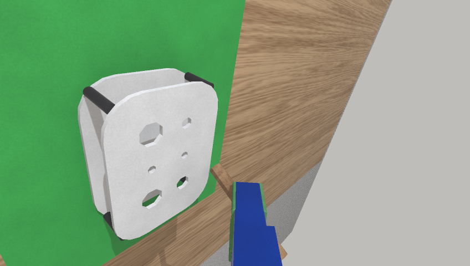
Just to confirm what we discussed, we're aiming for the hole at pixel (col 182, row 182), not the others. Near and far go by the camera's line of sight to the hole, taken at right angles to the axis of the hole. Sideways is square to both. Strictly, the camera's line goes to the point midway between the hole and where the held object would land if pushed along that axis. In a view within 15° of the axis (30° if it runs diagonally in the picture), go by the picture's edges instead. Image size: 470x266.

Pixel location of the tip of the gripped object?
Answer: (215, 167)
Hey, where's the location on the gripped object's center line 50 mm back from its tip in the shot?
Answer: (260, 228)
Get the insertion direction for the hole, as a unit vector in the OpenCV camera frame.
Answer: [-0.74, -0.43, 0.51]
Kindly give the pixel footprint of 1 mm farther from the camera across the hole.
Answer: 0.9
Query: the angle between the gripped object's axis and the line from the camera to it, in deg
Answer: 74°
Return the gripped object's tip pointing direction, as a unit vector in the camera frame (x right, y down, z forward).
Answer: [-0.60, -0.73, 0.33]
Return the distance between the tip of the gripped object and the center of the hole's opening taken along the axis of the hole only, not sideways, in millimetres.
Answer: 1.8 mm
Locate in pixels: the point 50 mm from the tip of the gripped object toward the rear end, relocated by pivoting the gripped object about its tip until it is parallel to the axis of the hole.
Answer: (274, 209)
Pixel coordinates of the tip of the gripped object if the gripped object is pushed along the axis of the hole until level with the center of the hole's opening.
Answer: (213, 166)
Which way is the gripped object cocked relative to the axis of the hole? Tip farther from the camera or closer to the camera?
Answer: closer
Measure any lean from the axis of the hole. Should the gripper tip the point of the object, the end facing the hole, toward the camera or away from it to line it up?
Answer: Away from it
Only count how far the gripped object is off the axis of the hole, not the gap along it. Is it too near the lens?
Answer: No
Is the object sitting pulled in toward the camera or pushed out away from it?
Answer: Pushed out away from the camera, 17.2 mm.
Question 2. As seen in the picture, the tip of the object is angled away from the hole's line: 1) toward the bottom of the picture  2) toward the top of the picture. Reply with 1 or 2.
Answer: 2
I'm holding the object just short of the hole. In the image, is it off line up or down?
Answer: up
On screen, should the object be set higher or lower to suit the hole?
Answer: lower
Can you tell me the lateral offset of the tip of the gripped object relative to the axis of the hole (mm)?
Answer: 27.0 mm
